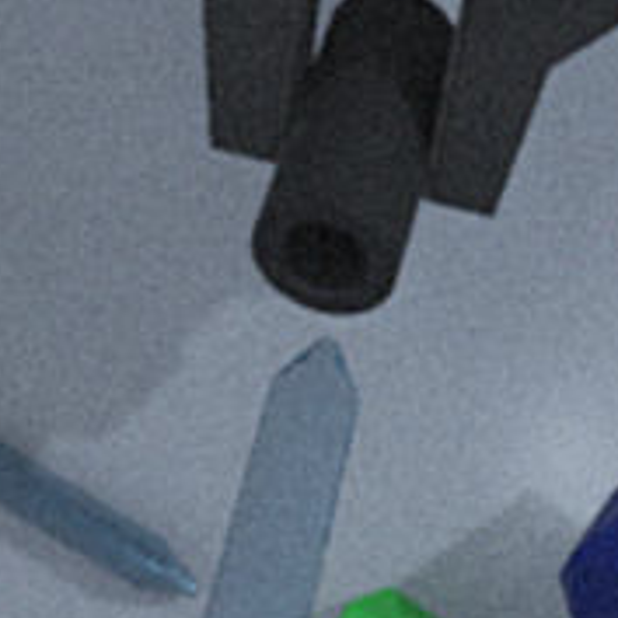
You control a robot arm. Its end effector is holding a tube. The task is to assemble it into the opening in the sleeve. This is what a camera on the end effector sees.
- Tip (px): [327, 345]
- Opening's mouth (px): [323, 260]
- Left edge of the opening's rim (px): [279, 244]
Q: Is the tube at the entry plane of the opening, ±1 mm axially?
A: No
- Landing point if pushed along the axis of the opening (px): [347, 282]
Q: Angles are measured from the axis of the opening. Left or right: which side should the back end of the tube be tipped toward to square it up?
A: Left
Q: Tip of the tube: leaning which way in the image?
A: Left
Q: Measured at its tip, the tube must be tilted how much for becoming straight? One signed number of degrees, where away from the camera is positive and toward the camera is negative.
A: -10°
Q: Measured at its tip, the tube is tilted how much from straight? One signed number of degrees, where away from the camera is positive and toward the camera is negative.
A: +10°
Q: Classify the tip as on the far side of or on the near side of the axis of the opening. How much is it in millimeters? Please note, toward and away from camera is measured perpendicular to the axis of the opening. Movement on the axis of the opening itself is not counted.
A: Far side, 2 mm
